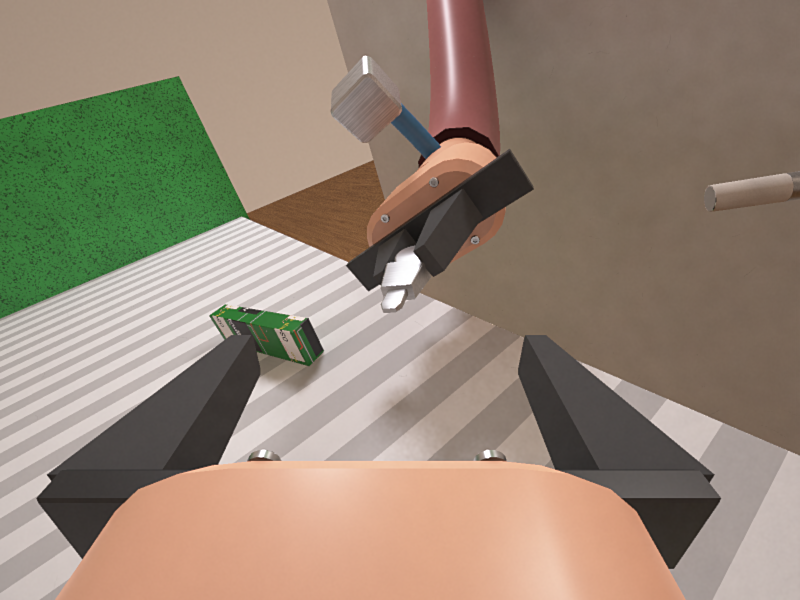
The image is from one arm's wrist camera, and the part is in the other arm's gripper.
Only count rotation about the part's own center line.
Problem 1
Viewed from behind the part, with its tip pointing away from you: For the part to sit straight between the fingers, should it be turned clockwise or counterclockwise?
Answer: Clockwise
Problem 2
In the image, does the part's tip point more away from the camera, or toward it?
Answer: Toward
